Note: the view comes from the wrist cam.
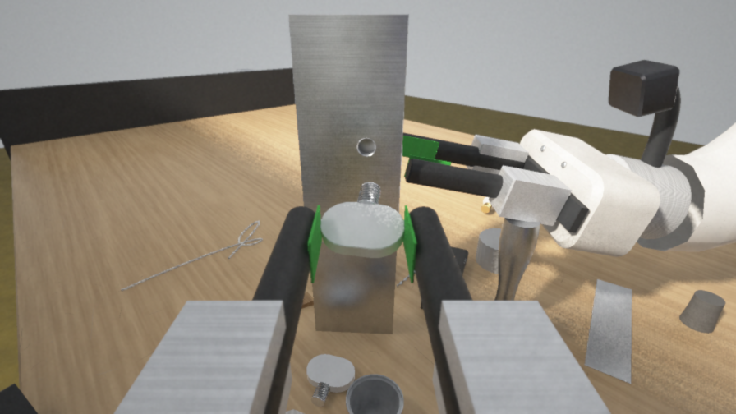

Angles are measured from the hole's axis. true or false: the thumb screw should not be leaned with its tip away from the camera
false

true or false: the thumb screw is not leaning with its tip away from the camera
true

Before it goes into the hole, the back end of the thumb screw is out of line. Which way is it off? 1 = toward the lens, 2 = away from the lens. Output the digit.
2

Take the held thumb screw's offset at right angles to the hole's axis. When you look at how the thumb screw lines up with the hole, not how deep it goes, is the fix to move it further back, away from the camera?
No

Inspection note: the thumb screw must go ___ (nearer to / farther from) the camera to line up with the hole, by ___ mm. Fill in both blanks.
Nearer to, 1.3 mm

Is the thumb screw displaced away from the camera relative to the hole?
Yes

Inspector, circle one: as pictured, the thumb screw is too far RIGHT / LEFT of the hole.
Right

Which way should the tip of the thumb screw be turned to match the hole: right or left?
Left

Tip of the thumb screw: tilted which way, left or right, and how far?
4° to the right
